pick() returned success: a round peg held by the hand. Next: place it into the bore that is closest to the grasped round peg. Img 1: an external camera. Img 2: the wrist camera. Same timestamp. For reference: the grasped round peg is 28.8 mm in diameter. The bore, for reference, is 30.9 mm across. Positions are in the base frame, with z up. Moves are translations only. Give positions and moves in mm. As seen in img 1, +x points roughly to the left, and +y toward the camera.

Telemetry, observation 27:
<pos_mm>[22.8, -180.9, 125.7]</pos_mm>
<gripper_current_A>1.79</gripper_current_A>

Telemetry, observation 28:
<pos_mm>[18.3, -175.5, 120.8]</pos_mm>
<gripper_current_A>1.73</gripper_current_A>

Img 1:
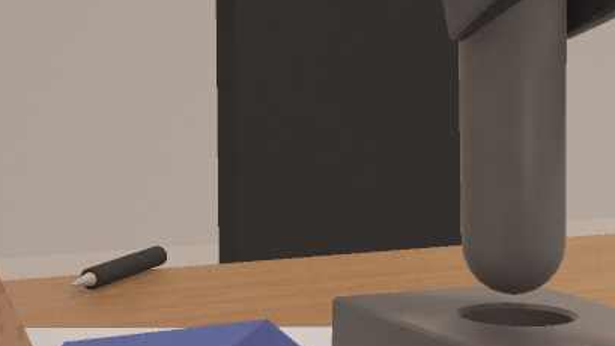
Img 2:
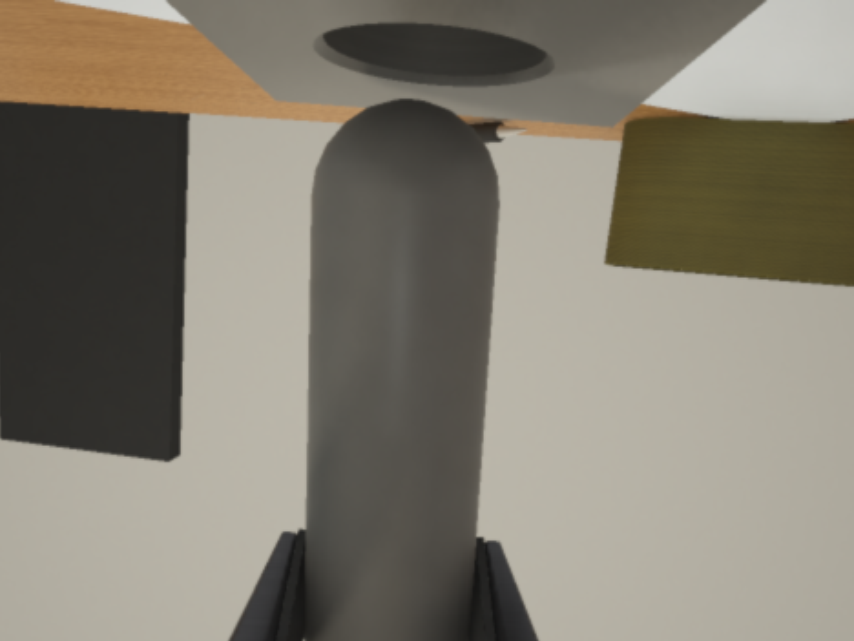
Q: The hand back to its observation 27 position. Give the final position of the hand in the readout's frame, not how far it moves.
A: [22.8, -180.9, 125.7]
